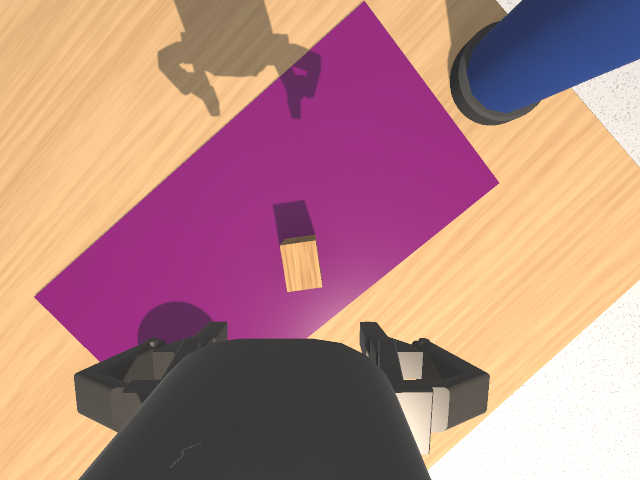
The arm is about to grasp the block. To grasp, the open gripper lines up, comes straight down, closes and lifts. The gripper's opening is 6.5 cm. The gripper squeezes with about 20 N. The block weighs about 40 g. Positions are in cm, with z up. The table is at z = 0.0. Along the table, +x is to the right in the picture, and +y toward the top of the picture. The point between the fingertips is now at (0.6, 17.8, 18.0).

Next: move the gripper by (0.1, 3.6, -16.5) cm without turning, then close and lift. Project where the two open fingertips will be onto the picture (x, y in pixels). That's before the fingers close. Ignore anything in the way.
(273, 228) and (337, 228)

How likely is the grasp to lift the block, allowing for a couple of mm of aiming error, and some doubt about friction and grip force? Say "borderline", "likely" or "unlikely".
unlikely

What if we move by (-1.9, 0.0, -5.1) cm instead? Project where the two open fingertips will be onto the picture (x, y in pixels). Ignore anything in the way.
(221, 298) and (319, 299)

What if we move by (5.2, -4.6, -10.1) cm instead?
(325, 331) and (402, 332)
